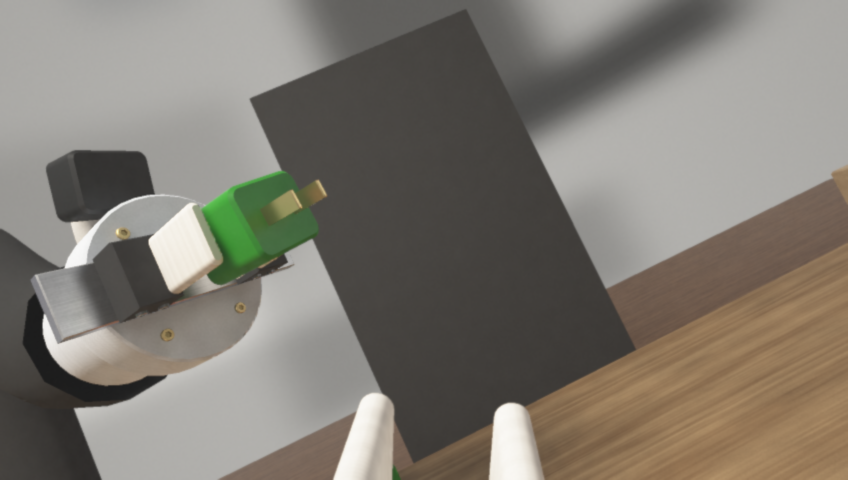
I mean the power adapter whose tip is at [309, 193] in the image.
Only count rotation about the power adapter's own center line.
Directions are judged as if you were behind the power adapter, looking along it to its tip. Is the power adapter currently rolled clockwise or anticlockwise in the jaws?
clockwise
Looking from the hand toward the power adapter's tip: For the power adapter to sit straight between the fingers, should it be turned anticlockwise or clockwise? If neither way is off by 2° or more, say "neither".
anticlockwise
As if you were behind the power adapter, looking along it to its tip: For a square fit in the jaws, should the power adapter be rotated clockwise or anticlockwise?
anticlockwise
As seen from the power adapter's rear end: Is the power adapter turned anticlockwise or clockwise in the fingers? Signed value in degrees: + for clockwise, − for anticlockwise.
9
